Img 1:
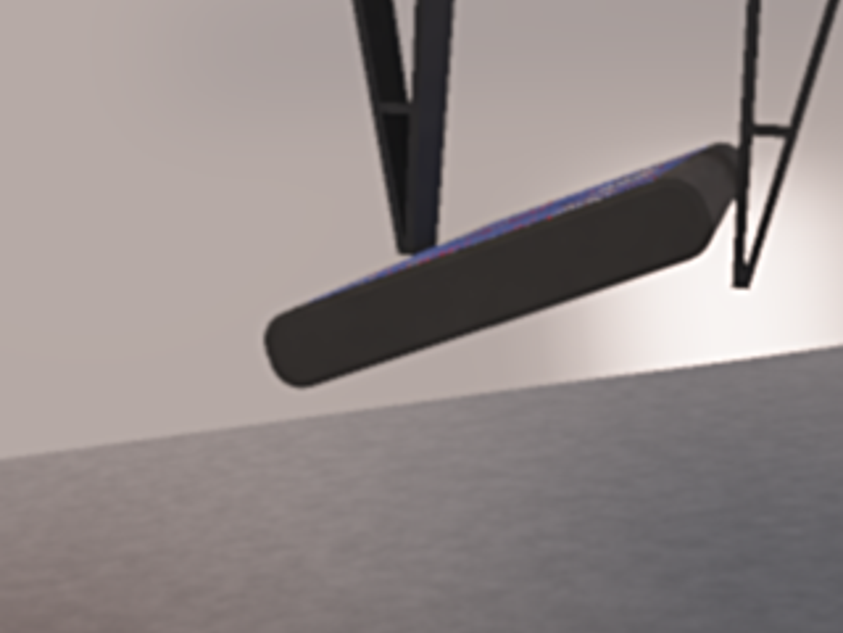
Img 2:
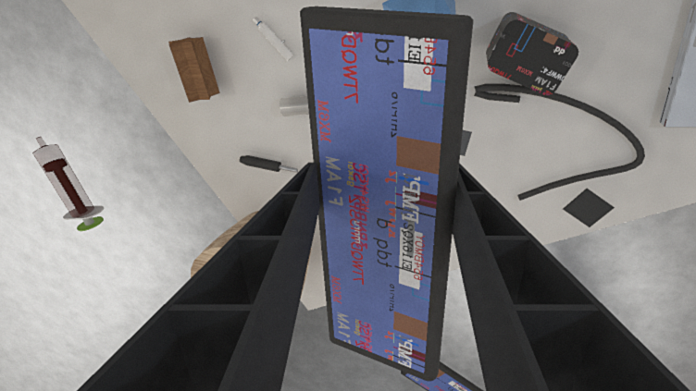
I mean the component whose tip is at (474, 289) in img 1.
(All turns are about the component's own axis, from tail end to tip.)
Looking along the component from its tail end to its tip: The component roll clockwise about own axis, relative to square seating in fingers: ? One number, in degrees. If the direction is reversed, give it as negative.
25
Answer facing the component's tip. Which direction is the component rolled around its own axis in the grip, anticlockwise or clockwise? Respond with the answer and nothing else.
Anticlockwise
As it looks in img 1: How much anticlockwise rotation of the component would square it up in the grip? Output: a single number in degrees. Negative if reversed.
-25
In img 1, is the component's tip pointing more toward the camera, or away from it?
Toward
